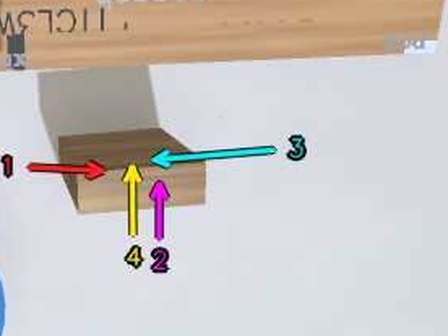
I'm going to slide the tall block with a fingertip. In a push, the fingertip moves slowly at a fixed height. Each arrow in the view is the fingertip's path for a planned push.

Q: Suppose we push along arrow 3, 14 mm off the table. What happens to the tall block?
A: It slides along with almost no turn.
